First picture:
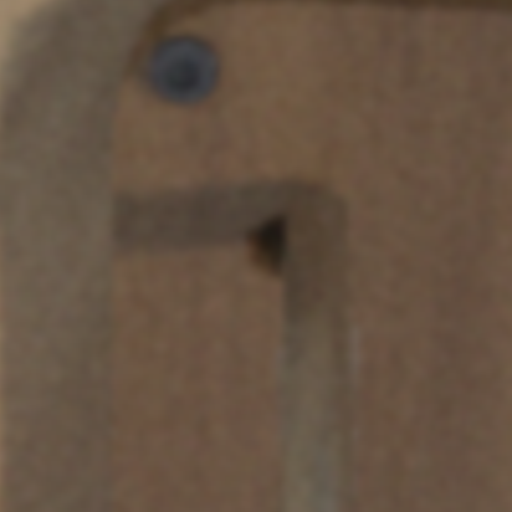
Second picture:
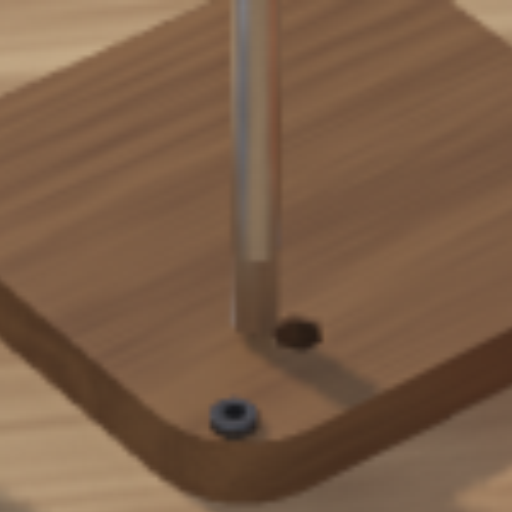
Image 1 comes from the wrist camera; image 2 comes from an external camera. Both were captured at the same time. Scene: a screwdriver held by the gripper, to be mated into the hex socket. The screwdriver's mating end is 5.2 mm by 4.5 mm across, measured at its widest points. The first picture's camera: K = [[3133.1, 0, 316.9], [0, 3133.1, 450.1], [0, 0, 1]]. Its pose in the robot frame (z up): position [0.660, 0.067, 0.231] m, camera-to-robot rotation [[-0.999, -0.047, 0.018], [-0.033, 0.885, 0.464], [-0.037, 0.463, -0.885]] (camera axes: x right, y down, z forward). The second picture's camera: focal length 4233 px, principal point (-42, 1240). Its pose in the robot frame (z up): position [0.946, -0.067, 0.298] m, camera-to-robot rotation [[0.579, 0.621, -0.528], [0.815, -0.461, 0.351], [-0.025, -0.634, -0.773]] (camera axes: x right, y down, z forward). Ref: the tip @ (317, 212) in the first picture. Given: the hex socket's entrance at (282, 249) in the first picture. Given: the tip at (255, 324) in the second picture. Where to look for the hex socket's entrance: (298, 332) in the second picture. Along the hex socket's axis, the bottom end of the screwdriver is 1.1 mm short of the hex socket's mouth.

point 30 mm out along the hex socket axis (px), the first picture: (261, 426)
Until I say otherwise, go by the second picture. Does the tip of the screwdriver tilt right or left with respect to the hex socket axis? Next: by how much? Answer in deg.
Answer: right, 2°
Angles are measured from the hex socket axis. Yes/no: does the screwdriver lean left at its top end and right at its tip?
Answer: yes
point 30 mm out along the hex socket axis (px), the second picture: (308, 95)
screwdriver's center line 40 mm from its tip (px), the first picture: (317, 453)
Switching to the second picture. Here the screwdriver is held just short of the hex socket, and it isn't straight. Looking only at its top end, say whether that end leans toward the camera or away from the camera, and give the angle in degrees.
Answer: Away from the camera, 2°
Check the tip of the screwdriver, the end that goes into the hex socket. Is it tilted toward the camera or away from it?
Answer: Toward the camera
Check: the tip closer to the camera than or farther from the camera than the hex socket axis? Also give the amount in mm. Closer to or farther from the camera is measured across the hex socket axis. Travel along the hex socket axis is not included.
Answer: closer, 0.4 mm
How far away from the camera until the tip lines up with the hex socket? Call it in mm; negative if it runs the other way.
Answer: 0.4
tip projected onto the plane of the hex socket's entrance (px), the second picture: (254, 333)
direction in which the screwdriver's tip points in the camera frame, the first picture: [0.00, -0.46, 0.89]
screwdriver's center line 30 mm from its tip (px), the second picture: (256, 82)
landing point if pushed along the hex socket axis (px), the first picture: (318, 206)
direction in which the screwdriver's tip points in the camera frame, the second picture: [0.05, 0.65, 0.75]
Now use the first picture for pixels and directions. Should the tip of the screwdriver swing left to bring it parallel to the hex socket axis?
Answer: no
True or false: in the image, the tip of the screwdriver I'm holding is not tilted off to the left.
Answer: False
